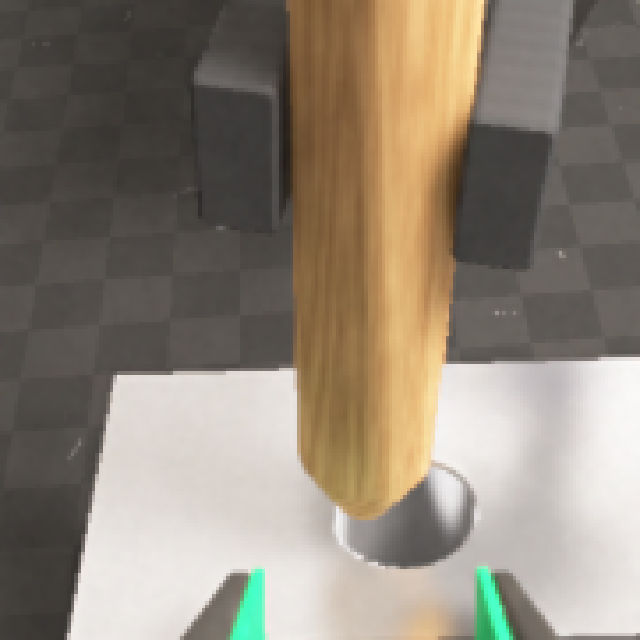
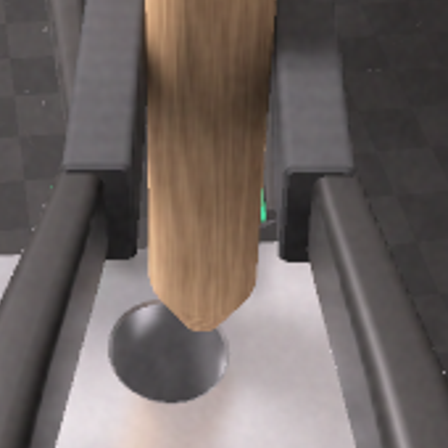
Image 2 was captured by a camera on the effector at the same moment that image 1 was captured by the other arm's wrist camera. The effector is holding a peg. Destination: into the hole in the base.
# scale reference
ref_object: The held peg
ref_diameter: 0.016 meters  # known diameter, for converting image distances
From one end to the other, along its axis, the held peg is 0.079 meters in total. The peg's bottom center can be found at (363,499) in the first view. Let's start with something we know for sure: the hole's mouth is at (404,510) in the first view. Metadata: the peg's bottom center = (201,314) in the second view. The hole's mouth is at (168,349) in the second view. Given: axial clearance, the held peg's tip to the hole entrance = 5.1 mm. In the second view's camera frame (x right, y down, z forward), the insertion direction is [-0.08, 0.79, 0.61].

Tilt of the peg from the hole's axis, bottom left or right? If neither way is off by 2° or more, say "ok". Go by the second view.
right
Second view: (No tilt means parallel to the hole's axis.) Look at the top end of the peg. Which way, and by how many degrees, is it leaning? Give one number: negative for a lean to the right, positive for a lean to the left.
+4°
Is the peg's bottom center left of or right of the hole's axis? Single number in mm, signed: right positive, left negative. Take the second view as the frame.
4.3
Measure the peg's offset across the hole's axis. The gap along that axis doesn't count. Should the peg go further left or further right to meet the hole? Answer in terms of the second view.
left
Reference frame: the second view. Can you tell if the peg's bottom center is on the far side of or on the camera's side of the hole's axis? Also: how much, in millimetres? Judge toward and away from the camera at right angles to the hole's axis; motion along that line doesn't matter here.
3.5 mm to the far side
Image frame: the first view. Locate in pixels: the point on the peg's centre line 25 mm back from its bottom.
(369,350)
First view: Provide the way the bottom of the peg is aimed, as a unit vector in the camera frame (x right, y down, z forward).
[-0.03, 0.61, 0.79]
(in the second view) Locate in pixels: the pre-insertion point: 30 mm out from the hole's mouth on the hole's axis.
(185,217)
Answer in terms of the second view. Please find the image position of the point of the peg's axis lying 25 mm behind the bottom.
(204,200)
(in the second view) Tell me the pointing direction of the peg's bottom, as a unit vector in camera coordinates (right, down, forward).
[0.00, 0.80, 0.60]
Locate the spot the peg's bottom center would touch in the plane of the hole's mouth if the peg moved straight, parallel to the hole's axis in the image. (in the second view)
(198,334)
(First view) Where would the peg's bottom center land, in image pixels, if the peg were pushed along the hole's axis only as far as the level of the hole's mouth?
(364,525)
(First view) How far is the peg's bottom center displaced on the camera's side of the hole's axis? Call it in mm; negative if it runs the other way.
2.2
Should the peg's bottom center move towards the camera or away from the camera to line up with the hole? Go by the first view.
away
